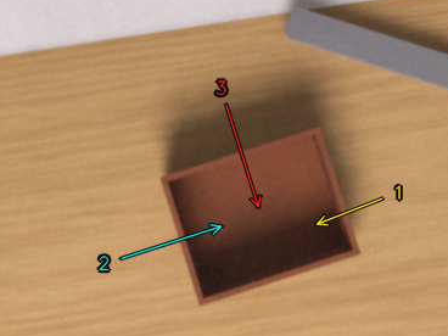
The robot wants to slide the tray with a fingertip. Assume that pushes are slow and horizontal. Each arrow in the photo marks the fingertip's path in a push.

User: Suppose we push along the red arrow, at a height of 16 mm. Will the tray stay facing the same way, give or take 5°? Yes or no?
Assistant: Yes
